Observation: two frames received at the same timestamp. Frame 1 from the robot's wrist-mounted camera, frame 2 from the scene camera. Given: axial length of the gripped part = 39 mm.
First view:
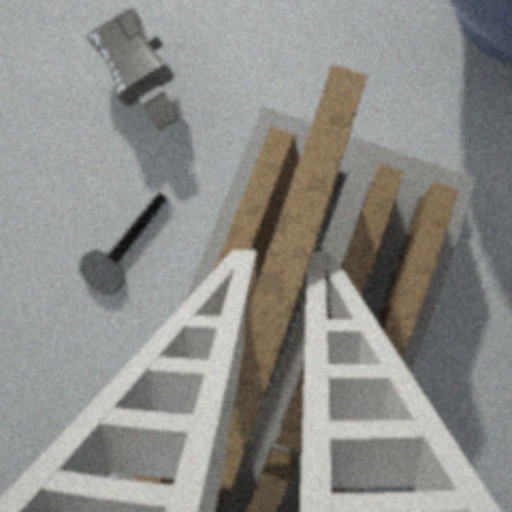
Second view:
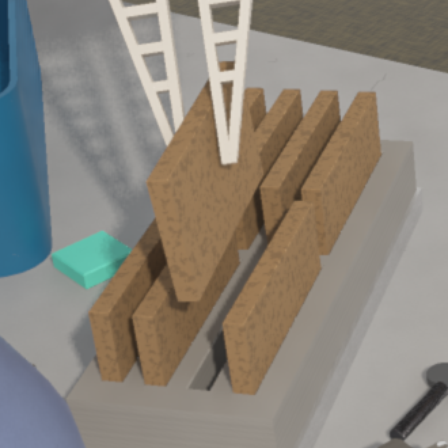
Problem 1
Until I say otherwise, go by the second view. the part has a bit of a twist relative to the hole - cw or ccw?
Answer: ccw
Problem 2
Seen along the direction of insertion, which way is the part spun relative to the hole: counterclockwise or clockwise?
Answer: It's spun counterclockwise.
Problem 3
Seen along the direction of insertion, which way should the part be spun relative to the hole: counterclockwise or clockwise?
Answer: It should be spun clockwise.
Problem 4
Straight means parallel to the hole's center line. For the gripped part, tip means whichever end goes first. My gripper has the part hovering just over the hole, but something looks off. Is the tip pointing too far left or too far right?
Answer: Too far right.
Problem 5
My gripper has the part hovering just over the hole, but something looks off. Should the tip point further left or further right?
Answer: Further left.
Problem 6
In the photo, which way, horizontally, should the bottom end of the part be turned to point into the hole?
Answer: Left
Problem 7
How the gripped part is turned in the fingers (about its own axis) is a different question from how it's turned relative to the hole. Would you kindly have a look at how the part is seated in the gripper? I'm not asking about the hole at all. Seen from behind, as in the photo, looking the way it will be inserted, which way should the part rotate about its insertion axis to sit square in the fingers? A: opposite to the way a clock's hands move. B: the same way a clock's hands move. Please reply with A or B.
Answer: A
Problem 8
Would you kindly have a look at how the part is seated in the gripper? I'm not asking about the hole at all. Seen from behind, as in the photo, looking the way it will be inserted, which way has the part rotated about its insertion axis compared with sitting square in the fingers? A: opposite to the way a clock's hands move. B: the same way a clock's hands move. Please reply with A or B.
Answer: B
